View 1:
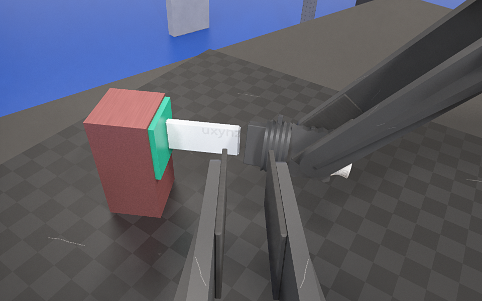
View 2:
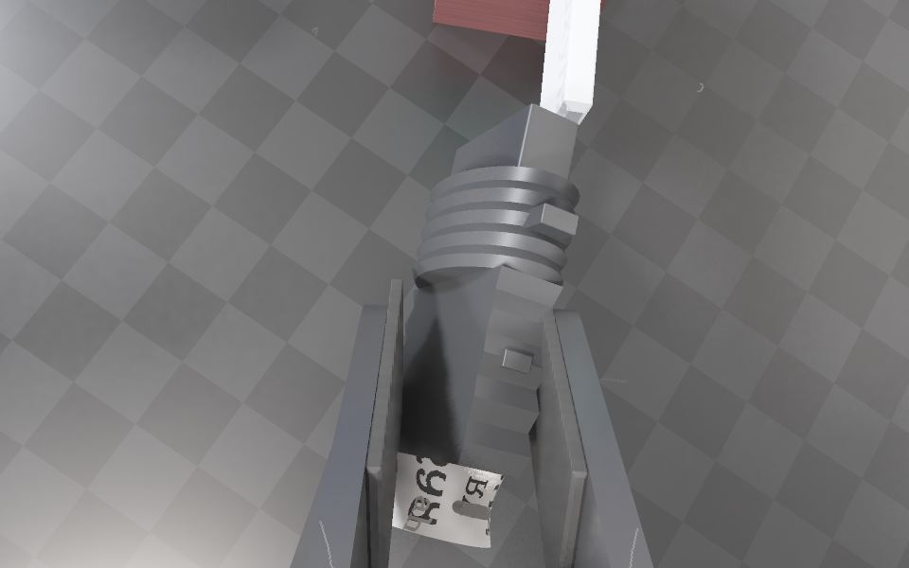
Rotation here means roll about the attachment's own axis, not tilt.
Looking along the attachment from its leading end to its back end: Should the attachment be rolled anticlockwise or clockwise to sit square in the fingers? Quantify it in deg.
clockwise, 25.1°

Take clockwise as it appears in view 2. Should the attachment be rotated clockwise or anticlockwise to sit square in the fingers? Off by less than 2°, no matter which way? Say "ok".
anticlockwise

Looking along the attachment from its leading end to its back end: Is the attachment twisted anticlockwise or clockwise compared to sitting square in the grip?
anticlockwise

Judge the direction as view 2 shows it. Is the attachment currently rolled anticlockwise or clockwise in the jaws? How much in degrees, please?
clockwise, 25.1°

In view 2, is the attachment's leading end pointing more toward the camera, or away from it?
away
